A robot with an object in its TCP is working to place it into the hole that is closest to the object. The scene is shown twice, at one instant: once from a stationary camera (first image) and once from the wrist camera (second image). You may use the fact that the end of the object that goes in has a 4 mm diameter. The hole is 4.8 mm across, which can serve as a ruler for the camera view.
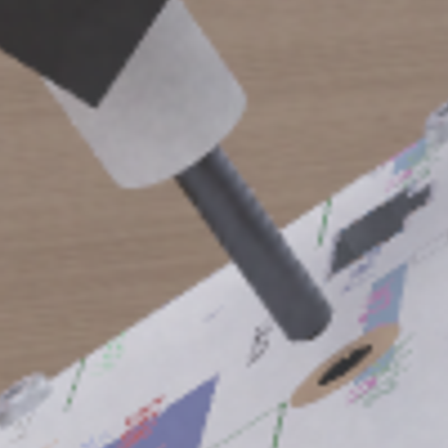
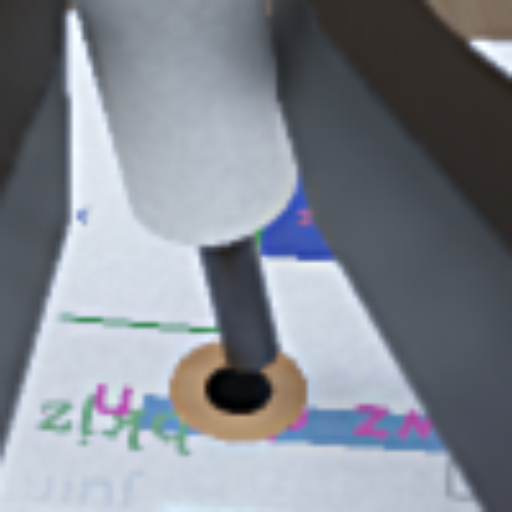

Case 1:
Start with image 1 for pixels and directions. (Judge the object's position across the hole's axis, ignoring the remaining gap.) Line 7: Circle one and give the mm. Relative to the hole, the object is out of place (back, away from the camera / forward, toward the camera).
Back, away from the camera, 0.9 mm

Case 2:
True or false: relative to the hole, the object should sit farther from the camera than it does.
False

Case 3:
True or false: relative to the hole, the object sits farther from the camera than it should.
True

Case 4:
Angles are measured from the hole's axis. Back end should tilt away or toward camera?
away
